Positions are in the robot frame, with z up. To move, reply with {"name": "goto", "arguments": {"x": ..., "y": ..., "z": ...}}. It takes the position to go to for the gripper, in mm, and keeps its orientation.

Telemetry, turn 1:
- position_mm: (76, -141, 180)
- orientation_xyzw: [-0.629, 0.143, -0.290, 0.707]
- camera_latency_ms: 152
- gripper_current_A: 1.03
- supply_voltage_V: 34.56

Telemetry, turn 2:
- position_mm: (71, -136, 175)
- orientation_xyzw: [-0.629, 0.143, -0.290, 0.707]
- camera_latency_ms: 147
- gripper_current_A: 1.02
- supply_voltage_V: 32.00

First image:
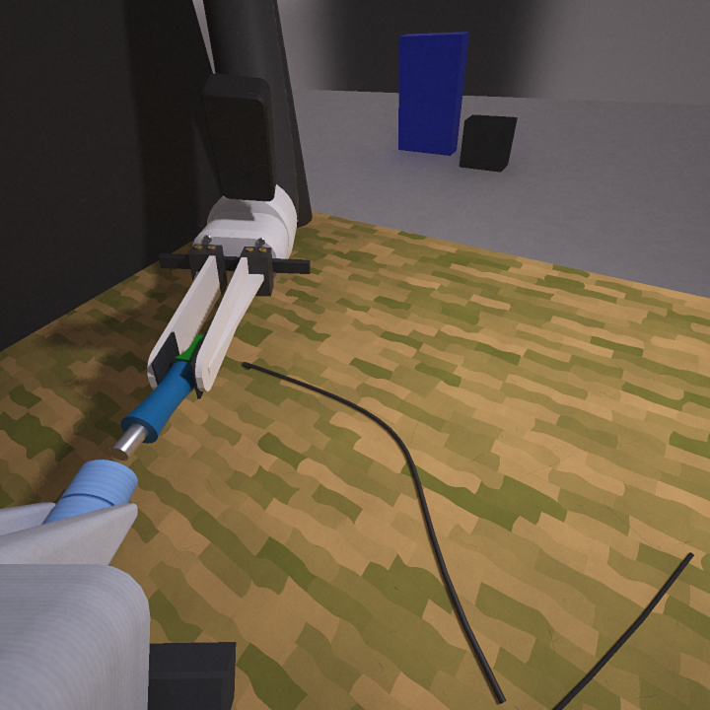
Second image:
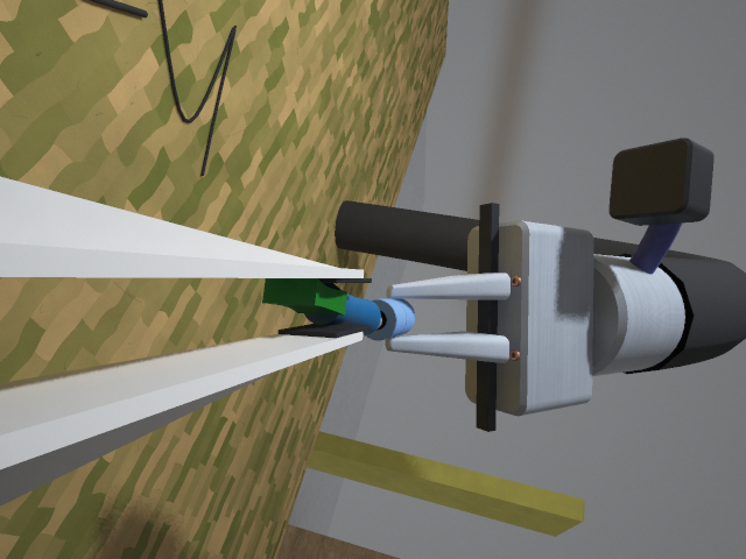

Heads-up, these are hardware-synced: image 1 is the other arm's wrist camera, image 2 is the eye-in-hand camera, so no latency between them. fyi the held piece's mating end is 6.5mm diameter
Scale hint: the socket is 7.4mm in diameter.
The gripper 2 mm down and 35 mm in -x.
{"name": "goto", "arguments": {"x": 36, "y": -136, "z": 173}}

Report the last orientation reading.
[-0.629, 0.143, -0.290, 0.707]
